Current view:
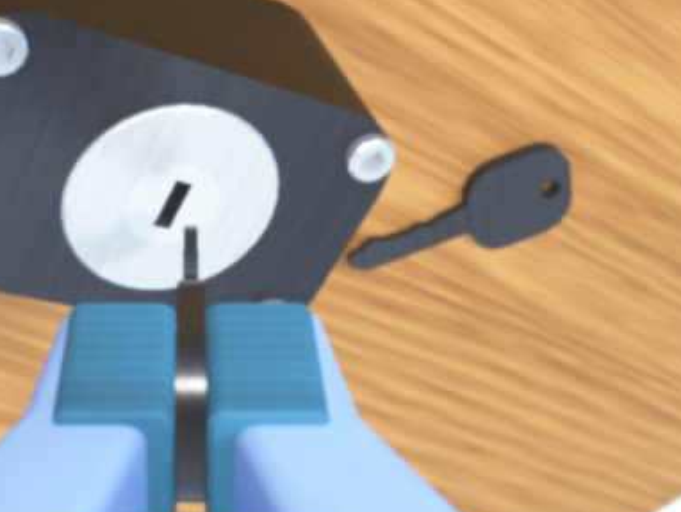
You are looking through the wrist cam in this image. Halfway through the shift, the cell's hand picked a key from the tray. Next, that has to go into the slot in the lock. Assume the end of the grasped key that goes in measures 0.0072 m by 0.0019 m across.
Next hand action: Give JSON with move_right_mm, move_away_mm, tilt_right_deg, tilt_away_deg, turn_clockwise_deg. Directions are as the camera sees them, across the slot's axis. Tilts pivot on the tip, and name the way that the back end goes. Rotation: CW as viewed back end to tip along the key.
{"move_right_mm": -0.9, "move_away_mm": 0.6, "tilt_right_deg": 10, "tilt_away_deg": 13, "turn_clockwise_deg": 25}
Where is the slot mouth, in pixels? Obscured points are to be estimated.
(172, 204)
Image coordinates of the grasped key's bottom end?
(190, 232)
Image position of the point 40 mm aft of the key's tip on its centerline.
(190, 422)
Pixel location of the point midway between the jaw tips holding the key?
(190, 399)
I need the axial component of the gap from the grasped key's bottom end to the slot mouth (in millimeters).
8 mm
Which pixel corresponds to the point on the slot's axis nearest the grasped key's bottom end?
(185, 238)
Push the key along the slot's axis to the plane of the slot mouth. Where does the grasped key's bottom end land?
(177, 199)
